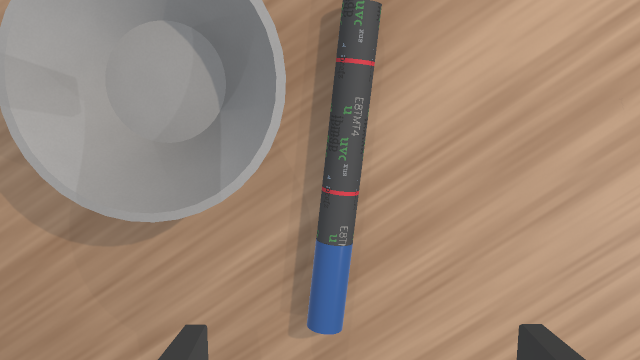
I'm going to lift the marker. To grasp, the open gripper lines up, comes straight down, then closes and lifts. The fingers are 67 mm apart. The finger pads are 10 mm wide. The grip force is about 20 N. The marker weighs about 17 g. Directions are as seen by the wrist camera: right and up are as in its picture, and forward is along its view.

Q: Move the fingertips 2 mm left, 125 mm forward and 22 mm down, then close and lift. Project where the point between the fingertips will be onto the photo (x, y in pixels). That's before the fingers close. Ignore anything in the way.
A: [336, 305]

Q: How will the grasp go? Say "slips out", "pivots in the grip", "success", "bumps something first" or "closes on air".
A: success
